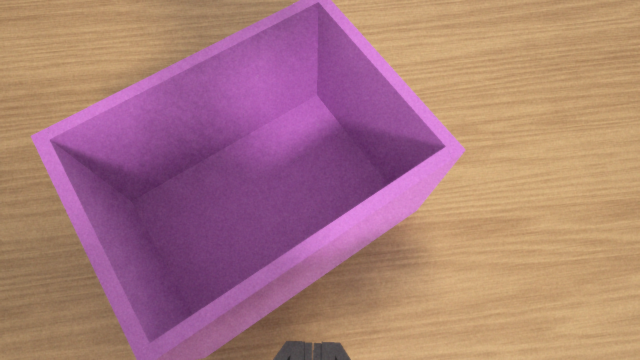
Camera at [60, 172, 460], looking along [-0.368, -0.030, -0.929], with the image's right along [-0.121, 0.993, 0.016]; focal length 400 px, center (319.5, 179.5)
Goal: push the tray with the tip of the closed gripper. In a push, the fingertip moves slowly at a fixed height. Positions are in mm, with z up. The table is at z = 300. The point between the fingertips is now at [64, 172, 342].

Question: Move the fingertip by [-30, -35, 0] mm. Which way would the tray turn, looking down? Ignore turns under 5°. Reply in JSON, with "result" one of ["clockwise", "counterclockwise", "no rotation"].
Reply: {"result": "clockwise"}
